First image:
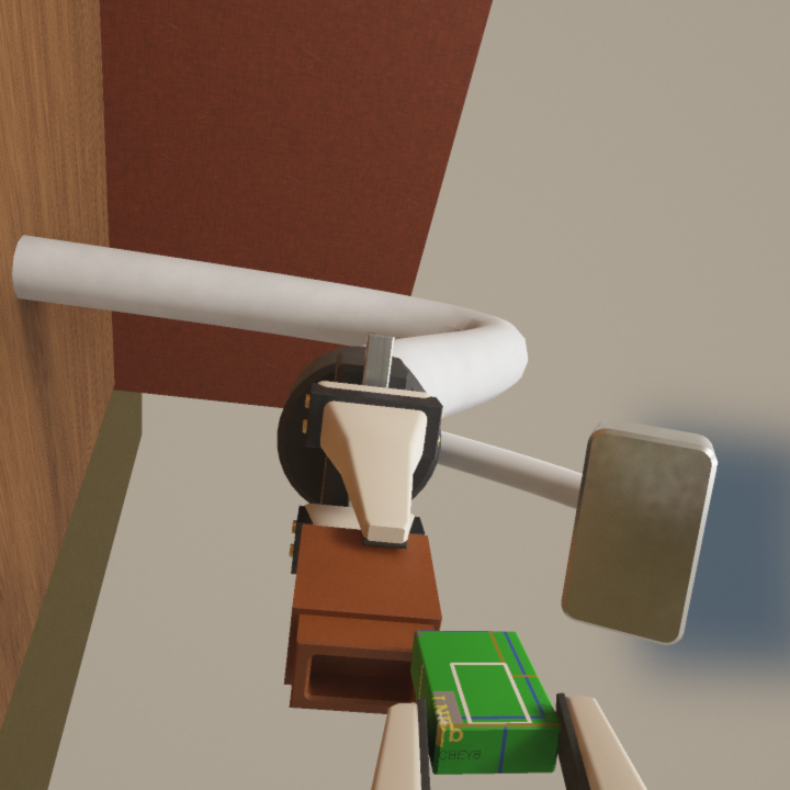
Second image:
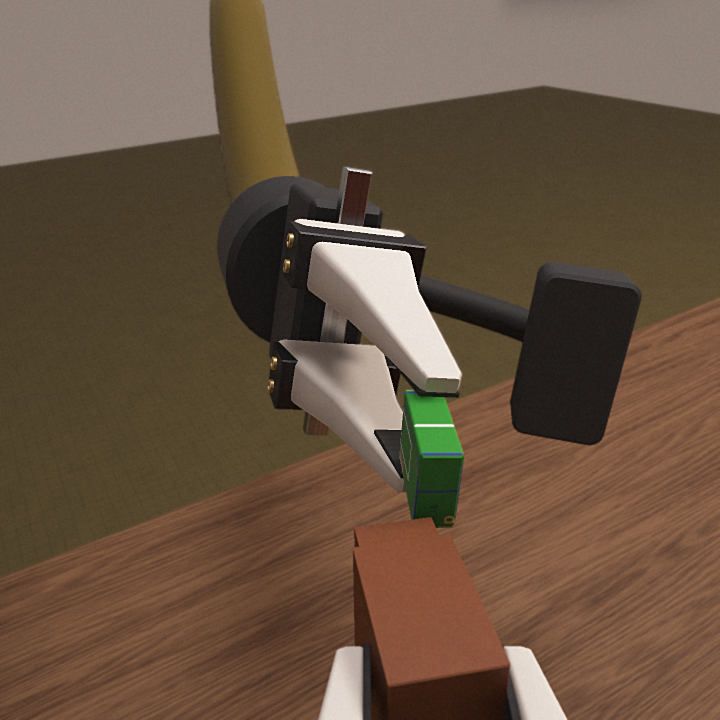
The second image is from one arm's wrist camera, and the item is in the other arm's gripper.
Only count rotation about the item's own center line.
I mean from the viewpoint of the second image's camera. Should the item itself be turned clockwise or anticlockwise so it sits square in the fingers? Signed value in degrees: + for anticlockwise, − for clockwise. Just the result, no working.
-8
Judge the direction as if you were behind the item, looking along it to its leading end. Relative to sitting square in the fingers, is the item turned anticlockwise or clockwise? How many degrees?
8° clockwise
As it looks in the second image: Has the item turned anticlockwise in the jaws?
yes
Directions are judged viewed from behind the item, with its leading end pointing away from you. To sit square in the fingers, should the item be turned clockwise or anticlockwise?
anticlockwise
